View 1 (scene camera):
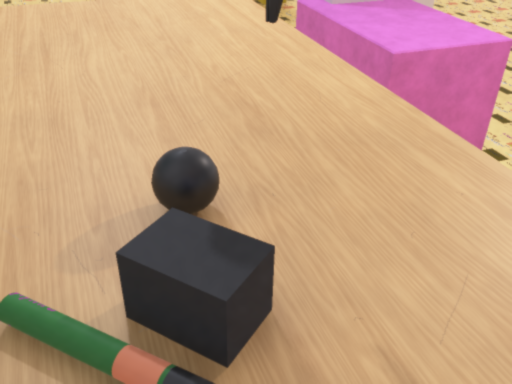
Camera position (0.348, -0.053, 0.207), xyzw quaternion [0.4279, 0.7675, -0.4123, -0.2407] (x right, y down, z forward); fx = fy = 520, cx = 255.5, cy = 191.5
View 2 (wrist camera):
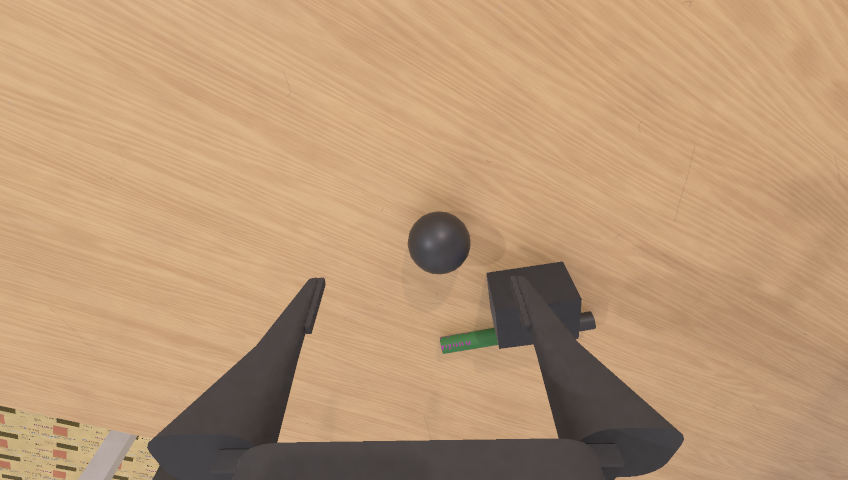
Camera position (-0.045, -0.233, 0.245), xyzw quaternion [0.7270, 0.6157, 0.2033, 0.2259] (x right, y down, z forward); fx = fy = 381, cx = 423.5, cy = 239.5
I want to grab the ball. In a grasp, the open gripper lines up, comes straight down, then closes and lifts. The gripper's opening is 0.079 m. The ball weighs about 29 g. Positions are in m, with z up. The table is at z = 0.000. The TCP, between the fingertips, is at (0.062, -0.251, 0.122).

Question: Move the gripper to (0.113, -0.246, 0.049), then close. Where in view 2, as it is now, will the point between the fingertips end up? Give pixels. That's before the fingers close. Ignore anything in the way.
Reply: (438, 263)

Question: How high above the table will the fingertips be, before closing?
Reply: 0.049 m

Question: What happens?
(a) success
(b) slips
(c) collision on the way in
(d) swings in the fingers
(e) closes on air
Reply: e

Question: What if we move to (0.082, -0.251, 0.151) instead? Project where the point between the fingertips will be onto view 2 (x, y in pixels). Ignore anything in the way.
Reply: (426, 366)

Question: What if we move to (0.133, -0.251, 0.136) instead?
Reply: (441, 402)

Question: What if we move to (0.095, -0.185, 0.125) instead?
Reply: (571, 319)

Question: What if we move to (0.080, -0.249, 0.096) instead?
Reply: (427, 271)

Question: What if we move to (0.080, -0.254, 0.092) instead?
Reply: (419, 268)

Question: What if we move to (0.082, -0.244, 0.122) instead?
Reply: (440, 310)

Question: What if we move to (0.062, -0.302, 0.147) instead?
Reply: (289, 338)

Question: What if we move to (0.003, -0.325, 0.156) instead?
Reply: (126, 239)
